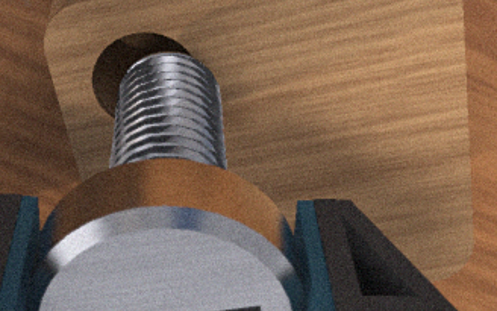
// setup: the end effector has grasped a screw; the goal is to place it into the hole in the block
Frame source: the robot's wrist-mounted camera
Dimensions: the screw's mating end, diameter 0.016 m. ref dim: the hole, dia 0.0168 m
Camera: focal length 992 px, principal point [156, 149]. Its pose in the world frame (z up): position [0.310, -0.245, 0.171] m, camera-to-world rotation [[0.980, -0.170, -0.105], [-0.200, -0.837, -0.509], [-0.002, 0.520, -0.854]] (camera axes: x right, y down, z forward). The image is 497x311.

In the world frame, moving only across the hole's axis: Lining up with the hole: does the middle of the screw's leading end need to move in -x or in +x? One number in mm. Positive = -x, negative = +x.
3.6
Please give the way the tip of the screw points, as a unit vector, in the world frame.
[0.02, 0.00, -1.00]
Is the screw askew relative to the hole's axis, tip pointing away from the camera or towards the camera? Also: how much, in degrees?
0°
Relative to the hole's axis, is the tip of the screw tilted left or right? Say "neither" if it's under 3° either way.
neither
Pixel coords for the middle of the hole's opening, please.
[145, 81]
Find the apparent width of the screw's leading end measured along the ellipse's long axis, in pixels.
95
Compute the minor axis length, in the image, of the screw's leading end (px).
84
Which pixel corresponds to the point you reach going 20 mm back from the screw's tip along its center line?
[167, 166]
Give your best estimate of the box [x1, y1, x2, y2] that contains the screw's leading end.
[121, 53, 216, 137]
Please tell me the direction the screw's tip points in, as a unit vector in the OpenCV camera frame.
[0.02, -0.52, 0.85]
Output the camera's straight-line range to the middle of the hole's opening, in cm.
15.6 cm
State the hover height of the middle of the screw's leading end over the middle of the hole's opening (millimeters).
5.2
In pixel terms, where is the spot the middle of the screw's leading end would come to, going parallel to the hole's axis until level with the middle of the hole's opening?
[168, 80]
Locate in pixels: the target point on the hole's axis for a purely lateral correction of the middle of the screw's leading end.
[145, 97]
